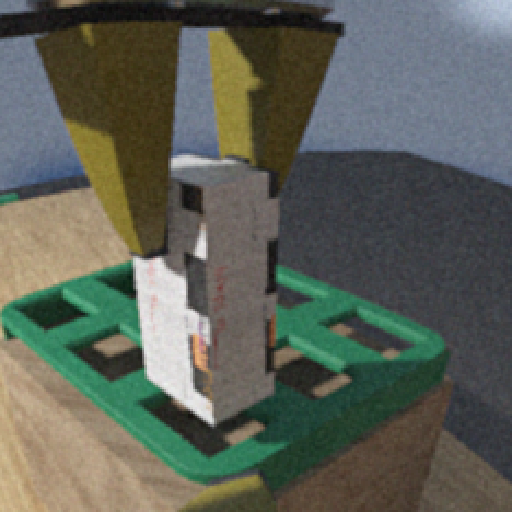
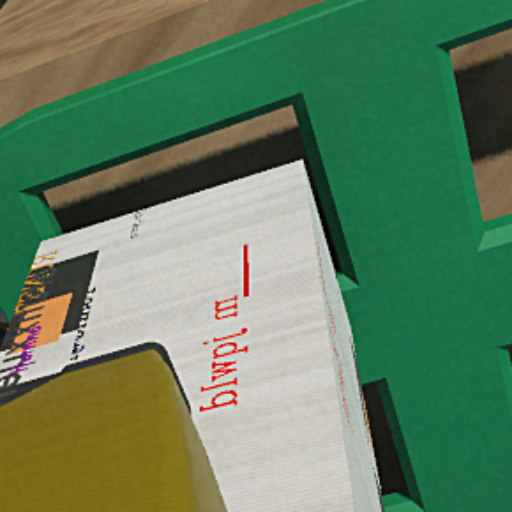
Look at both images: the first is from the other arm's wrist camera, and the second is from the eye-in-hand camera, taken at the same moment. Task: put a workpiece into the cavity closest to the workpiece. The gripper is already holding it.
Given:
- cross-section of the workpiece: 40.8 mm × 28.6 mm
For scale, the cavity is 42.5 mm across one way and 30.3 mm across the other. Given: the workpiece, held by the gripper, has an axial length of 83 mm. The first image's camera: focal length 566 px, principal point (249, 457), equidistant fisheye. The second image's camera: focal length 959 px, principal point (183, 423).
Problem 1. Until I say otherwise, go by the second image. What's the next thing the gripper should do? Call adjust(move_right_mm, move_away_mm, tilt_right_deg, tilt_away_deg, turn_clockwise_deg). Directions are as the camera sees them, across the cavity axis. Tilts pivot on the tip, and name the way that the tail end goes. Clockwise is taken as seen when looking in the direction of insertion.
adjust(-1.3, -2.1, 1, 1, -1)
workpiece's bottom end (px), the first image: (208, 386)
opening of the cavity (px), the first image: (205, 411)
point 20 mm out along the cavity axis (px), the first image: (203, 366)
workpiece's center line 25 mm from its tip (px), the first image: (205, 328)
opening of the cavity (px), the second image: (193, 240)
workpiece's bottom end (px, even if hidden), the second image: (199, 283)
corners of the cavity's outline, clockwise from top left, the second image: (34, 198), (292, 109), (344, 280), (109, 350)
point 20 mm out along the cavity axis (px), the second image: (189, 303)
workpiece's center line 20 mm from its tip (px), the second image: (194, 351)
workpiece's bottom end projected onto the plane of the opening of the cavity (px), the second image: (200, 252)
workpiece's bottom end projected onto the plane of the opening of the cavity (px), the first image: (209, 408)
